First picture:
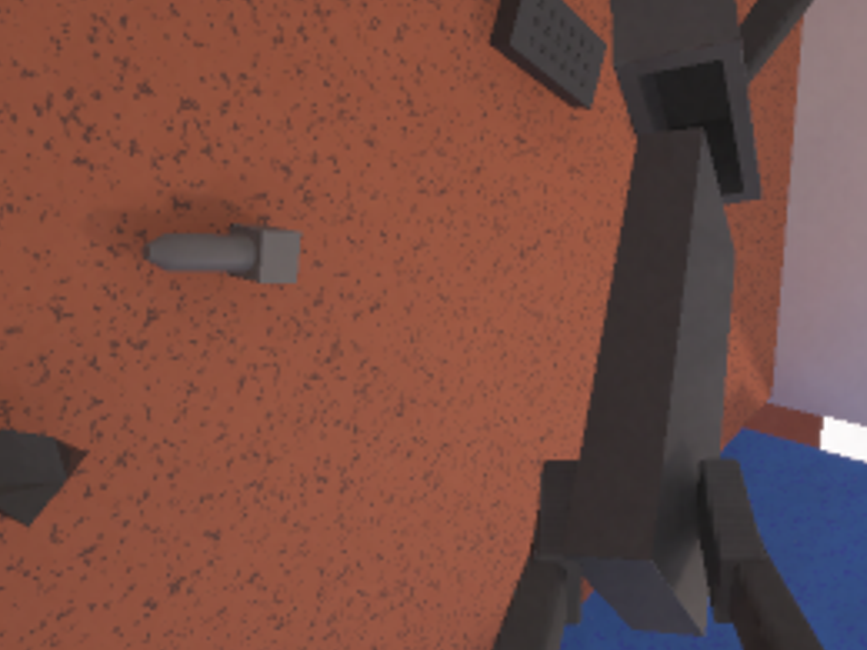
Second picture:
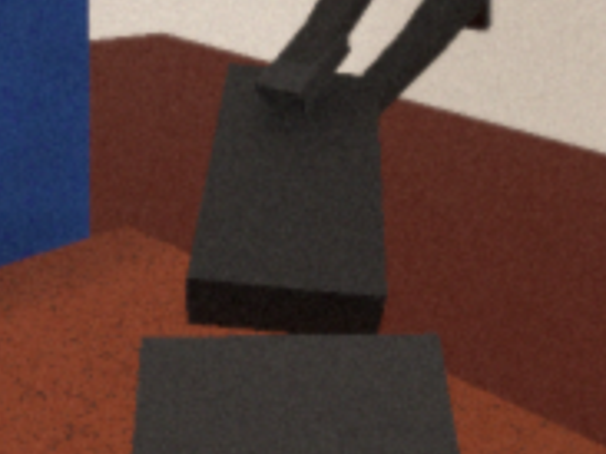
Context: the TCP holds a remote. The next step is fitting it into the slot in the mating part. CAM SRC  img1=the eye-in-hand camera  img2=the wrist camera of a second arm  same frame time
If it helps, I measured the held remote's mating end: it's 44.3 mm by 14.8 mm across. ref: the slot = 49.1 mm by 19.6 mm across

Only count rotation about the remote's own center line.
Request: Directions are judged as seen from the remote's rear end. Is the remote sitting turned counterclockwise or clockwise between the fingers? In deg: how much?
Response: counterclockwise, 17°

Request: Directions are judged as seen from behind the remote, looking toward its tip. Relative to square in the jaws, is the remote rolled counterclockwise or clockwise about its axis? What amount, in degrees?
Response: counterclockwise, 17°

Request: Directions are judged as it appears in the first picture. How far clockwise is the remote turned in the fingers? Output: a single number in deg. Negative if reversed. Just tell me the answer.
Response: -17

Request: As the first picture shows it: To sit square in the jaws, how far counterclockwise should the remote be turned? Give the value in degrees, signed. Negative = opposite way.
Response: -17
